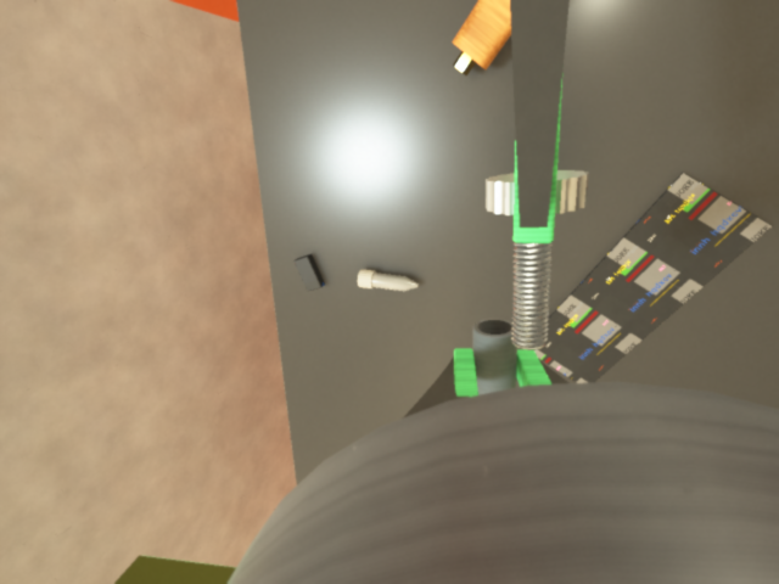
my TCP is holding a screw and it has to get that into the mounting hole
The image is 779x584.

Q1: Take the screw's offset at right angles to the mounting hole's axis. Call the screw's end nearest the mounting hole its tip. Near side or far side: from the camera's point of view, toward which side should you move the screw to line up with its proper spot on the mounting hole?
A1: Far side

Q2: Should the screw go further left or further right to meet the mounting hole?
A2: left

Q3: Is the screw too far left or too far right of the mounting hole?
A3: right

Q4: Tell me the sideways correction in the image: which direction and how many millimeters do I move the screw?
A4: Left, 10.0 mm
